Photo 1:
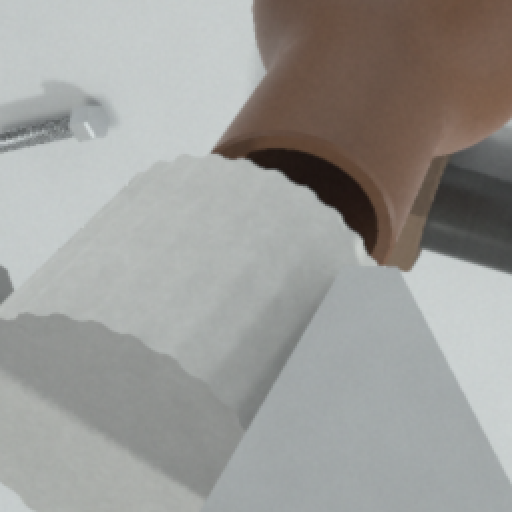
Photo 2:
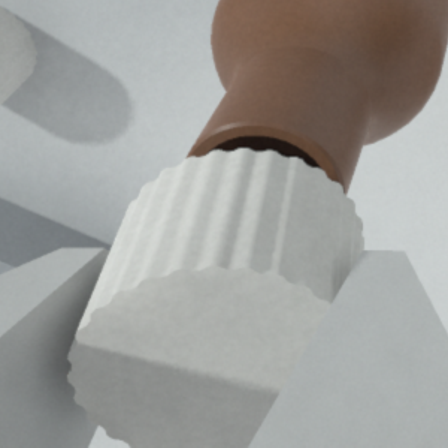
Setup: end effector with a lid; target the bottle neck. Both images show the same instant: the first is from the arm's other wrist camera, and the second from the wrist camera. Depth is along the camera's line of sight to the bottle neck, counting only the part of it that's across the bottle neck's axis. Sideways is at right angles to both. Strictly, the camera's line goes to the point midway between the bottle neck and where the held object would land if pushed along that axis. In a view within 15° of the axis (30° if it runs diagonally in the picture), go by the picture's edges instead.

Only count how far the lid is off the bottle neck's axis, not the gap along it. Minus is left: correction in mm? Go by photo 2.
-0.8 mm
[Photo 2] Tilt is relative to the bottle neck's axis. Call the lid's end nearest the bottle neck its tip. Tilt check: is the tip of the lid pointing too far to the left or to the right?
left
